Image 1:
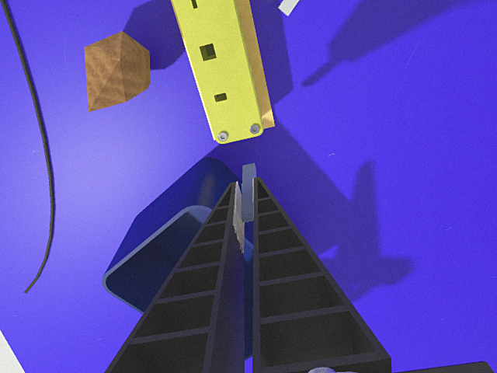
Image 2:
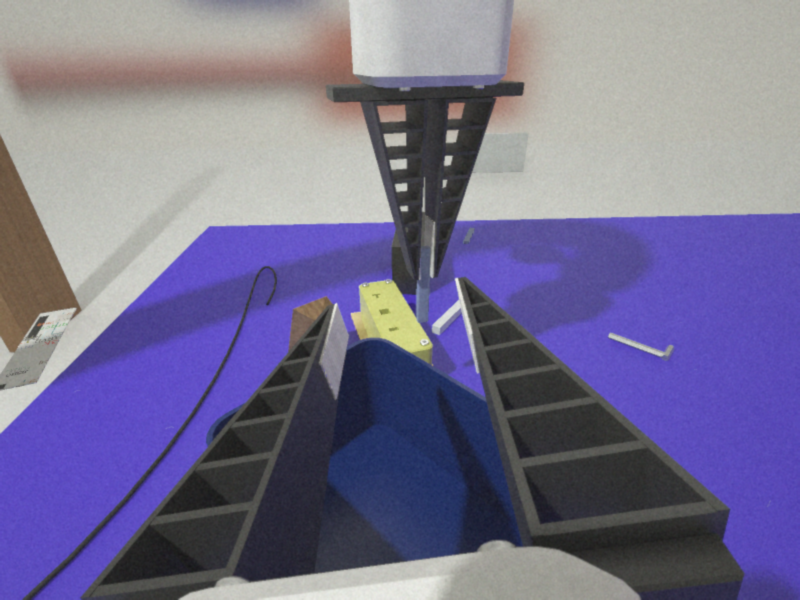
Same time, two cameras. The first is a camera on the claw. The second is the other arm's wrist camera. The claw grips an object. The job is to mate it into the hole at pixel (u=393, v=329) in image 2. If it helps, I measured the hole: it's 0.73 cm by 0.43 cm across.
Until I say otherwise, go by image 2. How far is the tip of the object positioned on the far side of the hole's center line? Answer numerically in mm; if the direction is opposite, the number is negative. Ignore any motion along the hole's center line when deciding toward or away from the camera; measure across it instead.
-31.2
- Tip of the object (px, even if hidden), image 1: (249, 166)
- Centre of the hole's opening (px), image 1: (220, 97)
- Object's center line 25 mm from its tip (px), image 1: (249, 188)
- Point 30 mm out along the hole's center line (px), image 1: (216, 111)
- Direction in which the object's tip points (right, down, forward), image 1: [0.00, -0.49, 0.87]
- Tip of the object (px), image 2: (422, 321)
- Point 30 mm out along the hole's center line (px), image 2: (393, 293)
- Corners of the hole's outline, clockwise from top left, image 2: (388, 328), (397, 326), (399, 329), (389, 331)
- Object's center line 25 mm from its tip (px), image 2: (423, 286)
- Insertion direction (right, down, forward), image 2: [0.01, 0.86, 0.50]
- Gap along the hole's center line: 27.4 mm
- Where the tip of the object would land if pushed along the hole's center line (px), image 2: (421, 355)
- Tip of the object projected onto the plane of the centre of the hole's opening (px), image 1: (249, 148)
